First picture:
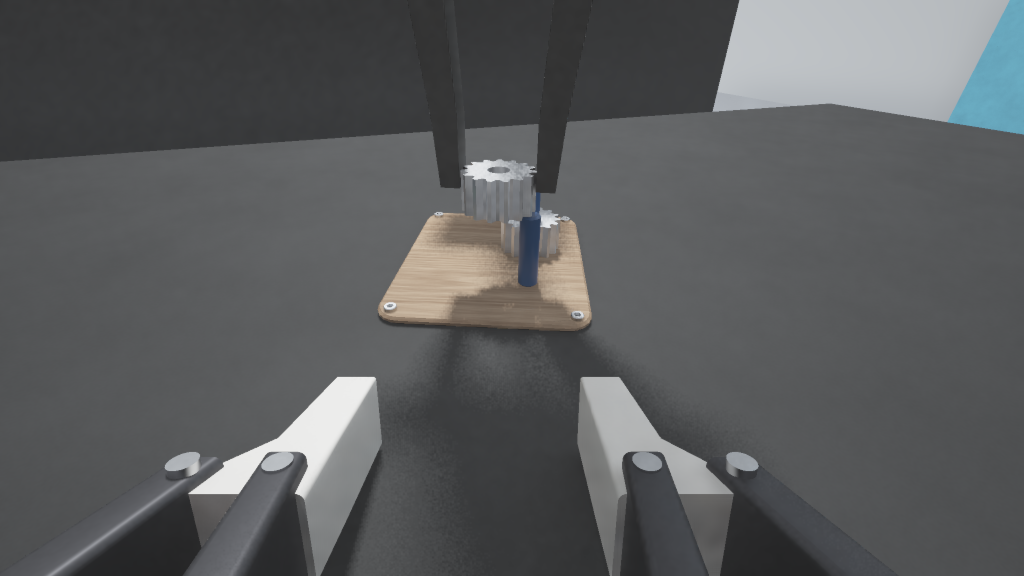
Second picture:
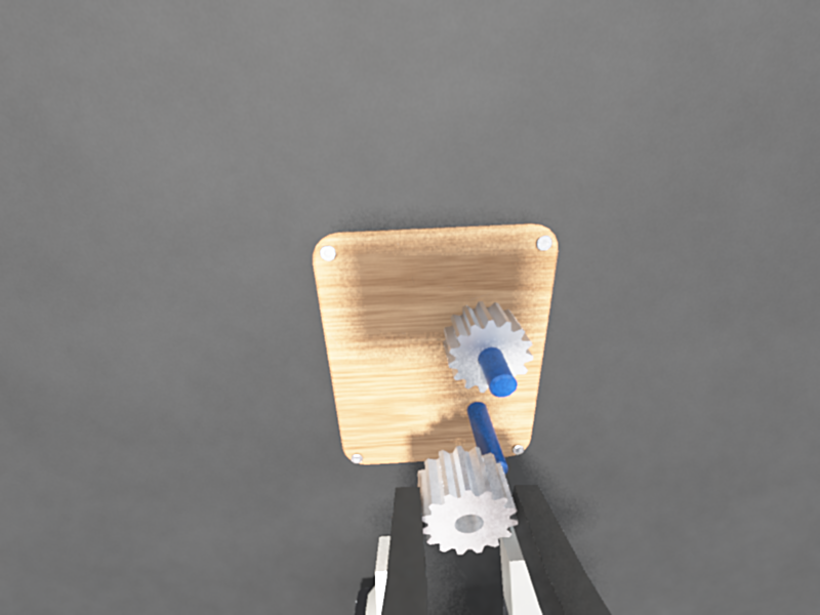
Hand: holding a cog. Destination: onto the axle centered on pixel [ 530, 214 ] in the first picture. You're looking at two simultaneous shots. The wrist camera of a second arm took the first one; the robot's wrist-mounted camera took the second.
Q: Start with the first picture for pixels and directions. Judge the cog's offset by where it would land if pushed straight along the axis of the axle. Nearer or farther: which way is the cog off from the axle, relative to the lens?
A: Farther
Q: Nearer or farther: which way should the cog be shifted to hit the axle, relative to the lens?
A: Nearer
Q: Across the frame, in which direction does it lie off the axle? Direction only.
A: left
